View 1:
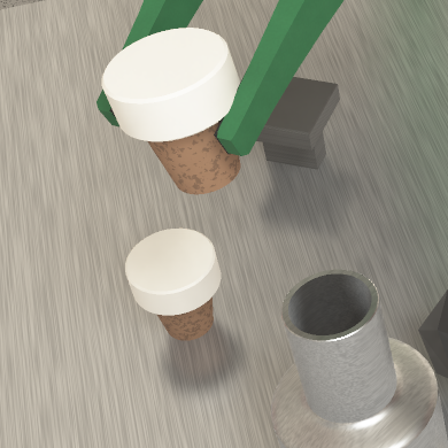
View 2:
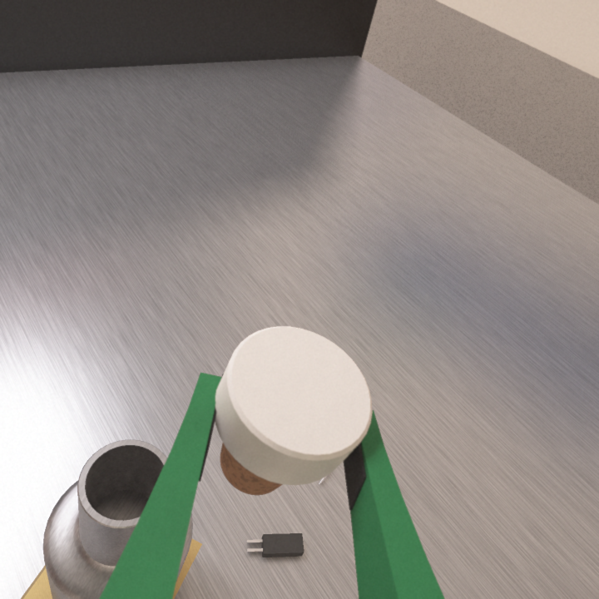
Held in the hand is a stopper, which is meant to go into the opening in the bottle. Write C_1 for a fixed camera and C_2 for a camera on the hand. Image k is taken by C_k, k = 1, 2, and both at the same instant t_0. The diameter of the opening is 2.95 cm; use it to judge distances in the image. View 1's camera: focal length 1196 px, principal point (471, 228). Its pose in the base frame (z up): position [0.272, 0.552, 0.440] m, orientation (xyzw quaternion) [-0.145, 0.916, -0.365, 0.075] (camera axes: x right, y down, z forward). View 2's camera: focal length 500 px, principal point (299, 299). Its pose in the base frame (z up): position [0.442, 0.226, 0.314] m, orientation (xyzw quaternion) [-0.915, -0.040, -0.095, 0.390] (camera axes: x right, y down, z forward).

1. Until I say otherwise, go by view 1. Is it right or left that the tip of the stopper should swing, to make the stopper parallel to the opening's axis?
Left
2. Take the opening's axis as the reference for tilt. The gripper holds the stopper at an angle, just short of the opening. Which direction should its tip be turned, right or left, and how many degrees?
Left, 3 degrees
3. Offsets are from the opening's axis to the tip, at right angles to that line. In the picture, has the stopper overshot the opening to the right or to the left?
It has overshot to the left.
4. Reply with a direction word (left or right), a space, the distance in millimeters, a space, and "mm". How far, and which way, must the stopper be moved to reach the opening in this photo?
right 27.0 mm
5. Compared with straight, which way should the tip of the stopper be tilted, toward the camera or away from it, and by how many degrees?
Away from the camera, 2°
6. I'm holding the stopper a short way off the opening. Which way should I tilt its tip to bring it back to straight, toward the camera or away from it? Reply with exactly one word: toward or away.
away
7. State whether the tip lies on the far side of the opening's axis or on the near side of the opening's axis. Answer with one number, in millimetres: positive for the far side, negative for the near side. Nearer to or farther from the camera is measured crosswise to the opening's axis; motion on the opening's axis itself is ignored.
30.3
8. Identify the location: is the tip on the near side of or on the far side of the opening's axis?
Far side
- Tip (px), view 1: (208, 172)
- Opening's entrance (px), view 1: (329, 303)
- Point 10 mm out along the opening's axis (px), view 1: (324, 284)
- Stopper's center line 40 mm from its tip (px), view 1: (169, 75)
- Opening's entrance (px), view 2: (126, 480)
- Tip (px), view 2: (254, 460)
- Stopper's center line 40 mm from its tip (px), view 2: (297, 395)
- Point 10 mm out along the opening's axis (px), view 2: (128, 469)
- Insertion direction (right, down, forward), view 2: [-0.28, 0.67, 0.69]
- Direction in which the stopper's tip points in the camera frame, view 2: [-0.35, 0.65, 0.67]
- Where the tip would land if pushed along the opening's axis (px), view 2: (227, 514)
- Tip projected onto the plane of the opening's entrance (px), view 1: (239, 269)
